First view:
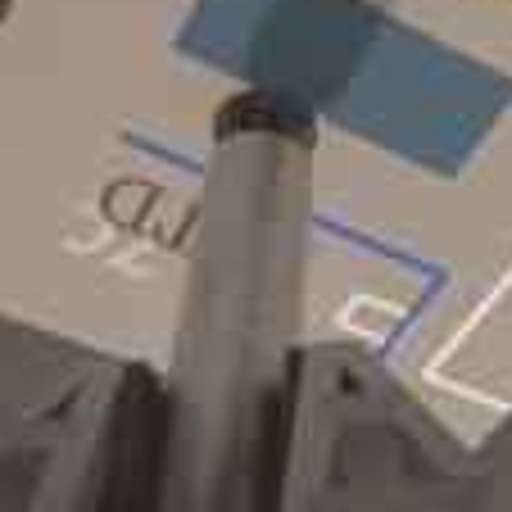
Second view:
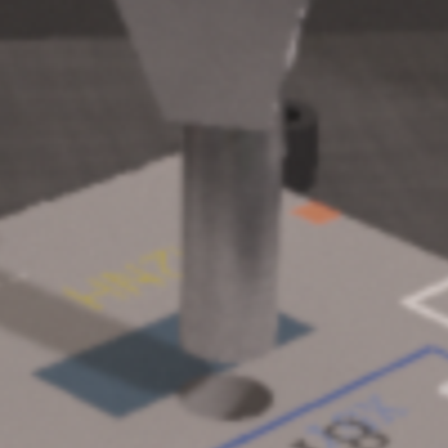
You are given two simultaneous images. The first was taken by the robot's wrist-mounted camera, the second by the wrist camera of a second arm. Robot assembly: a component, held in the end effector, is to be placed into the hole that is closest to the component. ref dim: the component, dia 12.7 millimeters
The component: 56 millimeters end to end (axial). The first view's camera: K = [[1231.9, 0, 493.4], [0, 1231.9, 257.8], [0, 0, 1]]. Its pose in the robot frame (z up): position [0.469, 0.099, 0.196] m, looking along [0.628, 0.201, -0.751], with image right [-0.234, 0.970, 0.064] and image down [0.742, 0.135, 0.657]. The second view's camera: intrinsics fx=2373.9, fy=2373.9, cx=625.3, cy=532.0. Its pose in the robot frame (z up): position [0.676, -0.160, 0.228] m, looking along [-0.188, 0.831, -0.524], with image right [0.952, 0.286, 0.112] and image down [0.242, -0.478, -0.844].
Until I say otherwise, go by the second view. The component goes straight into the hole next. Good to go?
Yes. It's lined up and straight, so push it straight in.
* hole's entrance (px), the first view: (265, 131)
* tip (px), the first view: (260, 174)
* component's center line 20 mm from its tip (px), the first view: (245, 288)
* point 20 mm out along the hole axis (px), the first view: (252, 234)
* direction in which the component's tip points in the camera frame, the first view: [-0.06, -0.66, 0.75]
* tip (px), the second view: (227, 339)
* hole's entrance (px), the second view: (225, 397)
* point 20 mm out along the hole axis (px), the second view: (229, 263)
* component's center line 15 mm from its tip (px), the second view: (230, 237)
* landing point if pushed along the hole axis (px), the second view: (226, 397)
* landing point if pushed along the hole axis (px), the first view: (265, 131)
